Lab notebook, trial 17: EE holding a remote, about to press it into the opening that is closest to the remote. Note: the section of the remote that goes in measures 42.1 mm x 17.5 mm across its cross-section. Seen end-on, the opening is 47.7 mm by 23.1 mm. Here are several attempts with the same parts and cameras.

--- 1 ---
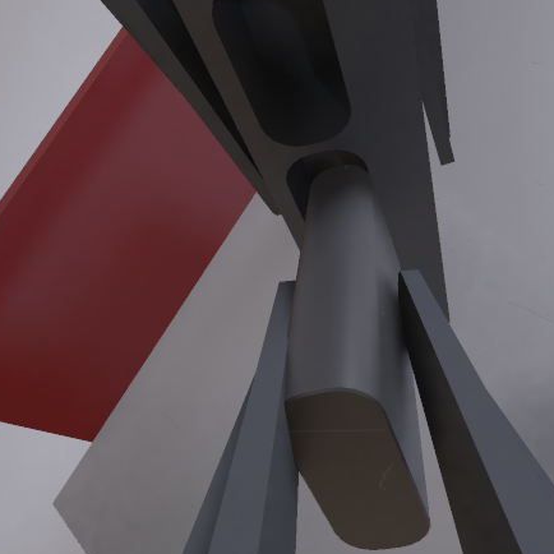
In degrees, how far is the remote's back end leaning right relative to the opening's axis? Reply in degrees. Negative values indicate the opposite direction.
-3.6
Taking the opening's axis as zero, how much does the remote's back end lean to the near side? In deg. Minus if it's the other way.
24.1
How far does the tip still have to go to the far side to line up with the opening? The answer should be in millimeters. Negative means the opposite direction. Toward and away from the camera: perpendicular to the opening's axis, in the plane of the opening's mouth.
3
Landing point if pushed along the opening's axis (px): (353, 198)

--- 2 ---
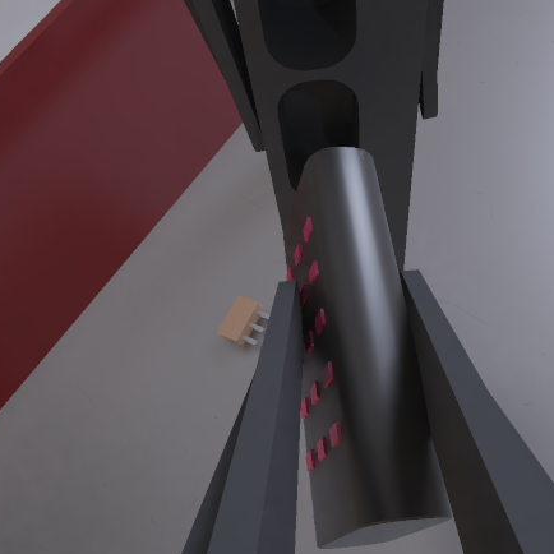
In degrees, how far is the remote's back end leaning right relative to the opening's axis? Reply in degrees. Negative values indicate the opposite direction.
3.8
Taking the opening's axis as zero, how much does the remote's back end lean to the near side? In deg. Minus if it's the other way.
-3.3
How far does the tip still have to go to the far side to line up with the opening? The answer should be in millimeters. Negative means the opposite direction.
7
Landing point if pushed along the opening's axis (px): (319, 129)

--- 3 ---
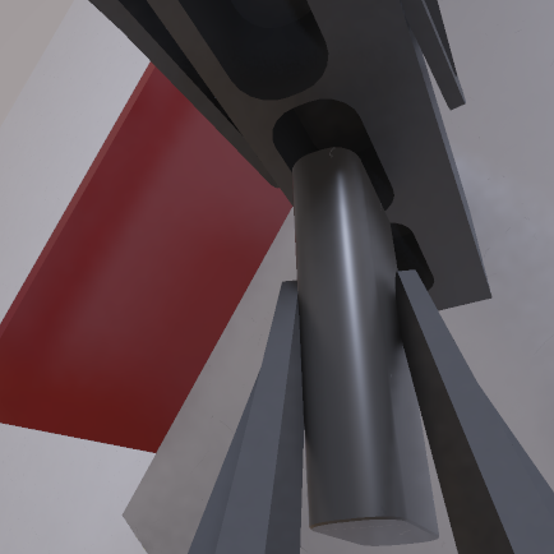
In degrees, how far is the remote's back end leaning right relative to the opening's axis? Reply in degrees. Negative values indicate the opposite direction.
0.4
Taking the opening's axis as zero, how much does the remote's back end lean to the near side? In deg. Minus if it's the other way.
-2.2
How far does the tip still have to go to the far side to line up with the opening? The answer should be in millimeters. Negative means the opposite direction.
-3
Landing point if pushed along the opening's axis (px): (342, 177)

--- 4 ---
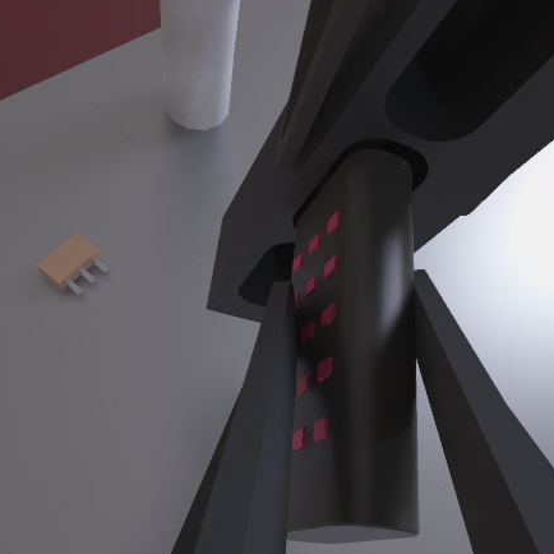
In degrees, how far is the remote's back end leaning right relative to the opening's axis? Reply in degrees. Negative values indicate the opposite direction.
0.1
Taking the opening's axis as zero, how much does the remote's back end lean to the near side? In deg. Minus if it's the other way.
0.2
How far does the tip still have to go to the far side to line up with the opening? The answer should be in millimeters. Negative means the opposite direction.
1
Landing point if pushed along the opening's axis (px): (350, 197)

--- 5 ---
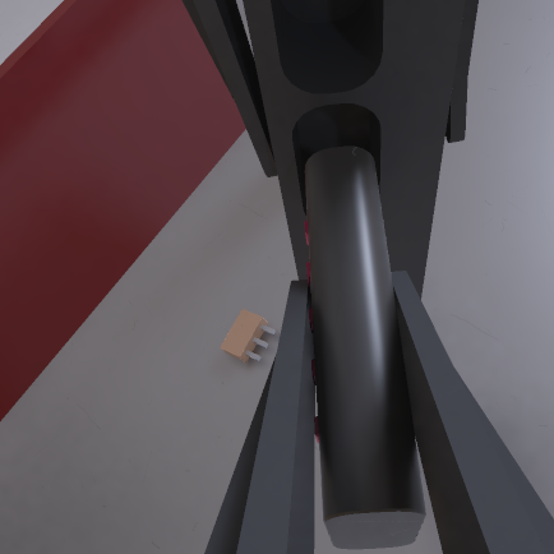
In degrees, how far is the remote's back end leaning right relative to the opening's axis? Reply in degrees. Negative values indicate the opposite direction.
0.0
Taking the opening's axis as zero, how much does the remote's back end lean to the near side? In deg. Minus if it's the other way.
0.0
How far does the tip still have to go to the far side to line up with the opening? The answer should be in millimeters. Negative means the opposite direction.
0
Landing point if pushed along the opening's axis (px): (339, 172)
